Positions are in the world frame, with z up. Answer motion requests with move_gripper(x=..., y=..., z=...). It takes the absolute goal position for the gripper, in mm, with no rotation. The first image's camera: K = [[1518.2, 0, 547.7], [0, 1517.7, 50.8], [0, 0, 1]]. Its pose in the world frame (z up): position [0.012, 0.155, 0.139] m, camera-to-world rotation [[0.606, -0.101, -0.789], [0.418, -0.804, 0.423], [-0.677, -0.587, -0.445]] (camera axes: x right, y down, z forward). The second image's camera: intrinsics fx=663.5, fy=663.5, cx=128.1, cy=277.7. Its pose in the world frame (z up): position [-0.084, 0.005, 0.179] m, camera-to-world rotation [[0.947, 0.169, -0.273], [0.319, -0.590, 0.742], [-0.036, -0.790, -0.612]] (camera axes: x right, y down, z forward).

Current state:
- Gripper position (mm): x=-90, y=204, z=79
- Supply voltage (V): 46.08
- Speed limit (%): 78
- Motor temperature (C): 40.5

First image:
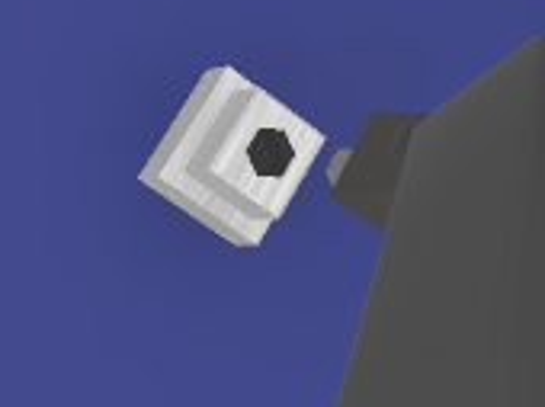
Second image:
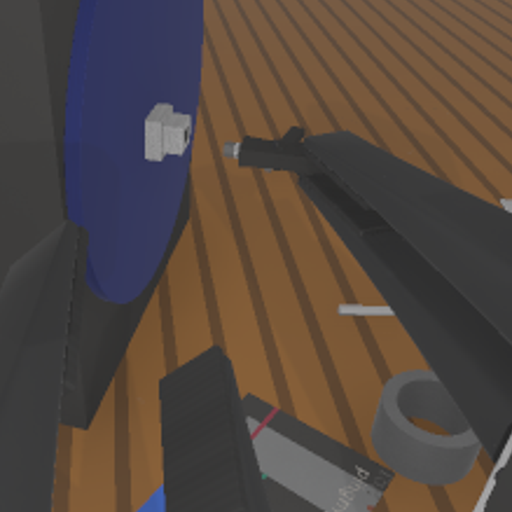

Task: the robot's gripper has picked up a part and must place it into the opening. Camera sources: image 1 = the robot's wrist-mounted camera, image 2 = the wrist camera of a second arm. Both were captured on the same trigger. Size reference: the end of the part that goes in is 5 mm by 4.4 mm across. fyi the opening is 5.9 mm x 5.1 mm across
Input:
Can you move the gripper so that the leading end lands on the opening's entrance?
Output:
move_gripper(x=-103, y=205, z=82)

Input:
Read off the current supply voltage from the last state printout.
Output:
46.08 V
